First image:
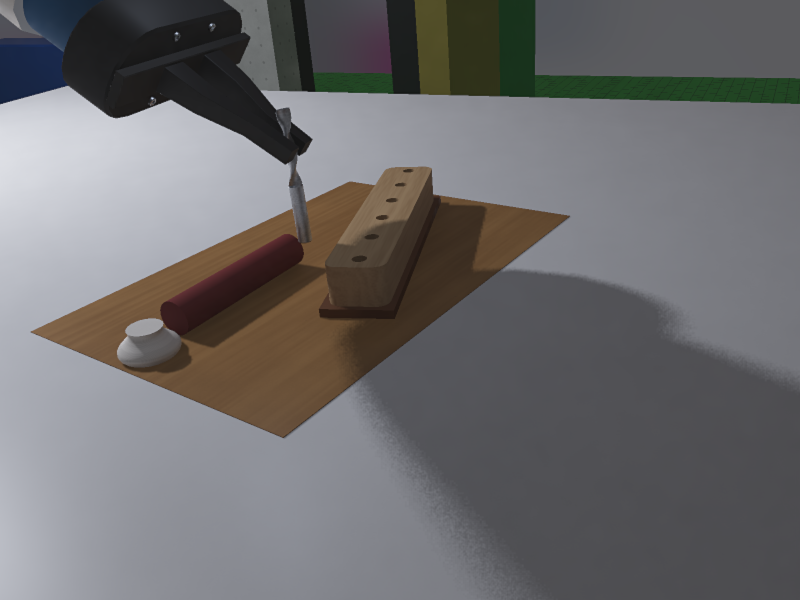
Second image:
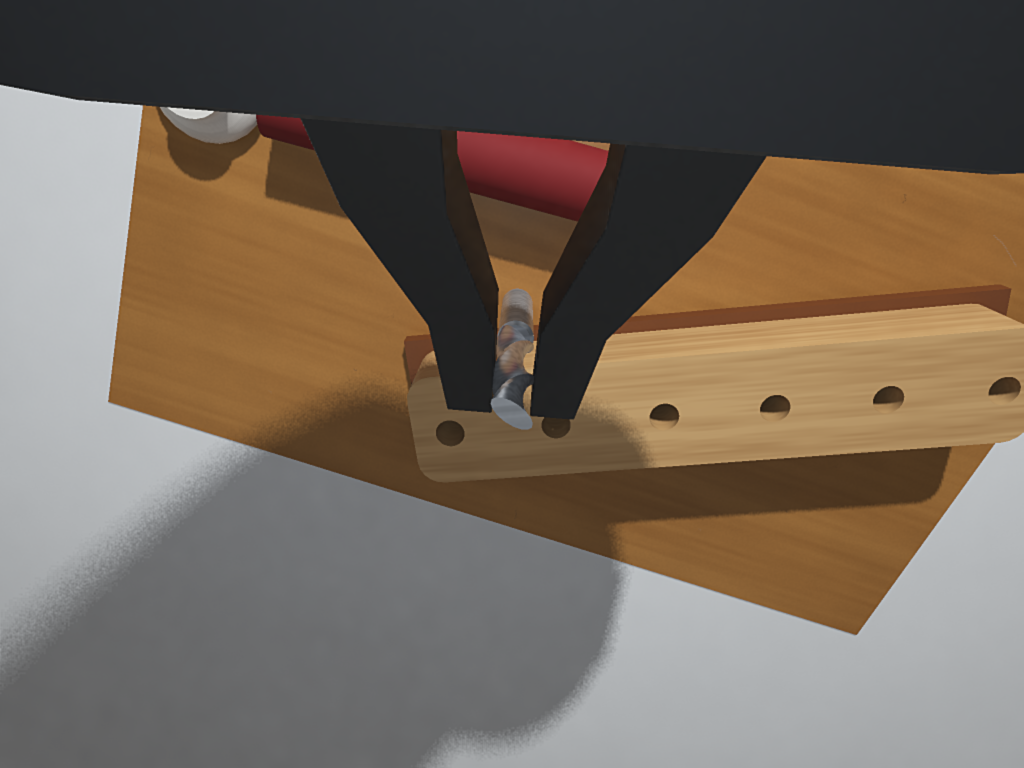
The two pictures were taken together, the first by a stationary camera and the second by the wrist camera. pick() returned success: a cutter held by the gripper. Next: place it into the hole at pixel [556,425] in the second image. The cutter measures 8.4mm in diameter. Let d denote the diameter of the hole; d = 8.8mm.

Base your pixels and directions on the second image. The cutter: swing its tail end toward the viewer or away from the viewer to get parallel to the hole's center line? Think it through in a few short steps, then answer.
If it were straight, the cutter would be seen about 16° from end-on
It's seen about 14° from end-on
Its tail end leans 16 - 14 = 2° toward the viewer, so its leading end points away from the viewer
So: Away
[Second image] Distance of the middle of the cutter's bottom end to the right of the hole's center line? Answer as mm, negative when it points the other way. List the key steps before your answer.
Leading end at (517, 302), hole at (556, 425)
Gap along the axis ≈ 0.3 mm
Pushed straight in, it lands at (517, 302)
Its miss has a component of 37.9 px to the left
Scale that way ≈ 3.46 px/mm
Offset = 37.9 / 3.46 = 11.0 mm
So: -11.0
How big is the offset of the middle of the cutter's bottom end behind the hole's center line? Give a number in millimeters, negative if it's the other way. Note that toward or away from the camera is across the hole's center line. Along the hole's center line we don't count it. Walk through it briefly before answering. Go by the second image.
The second image: leading end at (517, 302), hole at (556, 425)
The first image: leading end at (305, 241), hole at (371, 236)
Let g be the gap along the axis, d the offset away from the second image's camera, and s the offset to the right in the second image
s ≈ -11.0 mm
In the second image it looks -34.6 mm out along the axis: 0.44 g + 0.89 d + 0.06 s = -34.6
In the first image it looks 1.1 mm out along the axis: 0.93 g - 0.12 d + 0.35 s = 1.1
Solving: g = 0.4 mm, d = -38.3 mm
So: -38.3
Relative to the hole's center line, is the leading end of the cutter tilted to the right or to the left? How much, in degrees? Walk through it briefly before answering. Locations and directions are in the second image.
Leading end at (517, 302)
50 mm back along its center line: (514, 359)
If it were straight, that would be at (511, 368)
The difference has a component of 3.6 px to the right
At about 4.8 px/mm, that's 3.6 / 4.8 = 0.8 mm
Its tail end leans asin(0.8 / 50) = 1° that way, so its leading end points to the left
So: 1 degree left
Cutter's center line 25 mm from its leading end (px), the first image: (298, 201)
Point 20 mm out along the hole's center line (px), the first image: (368, 205)
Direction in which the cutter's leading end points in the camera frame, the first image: [0.11, 0.90, 0.42]
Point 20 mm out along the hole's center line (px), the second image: (558, 457)
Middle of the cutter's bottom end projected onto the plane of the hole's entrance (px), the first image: (305, 241)
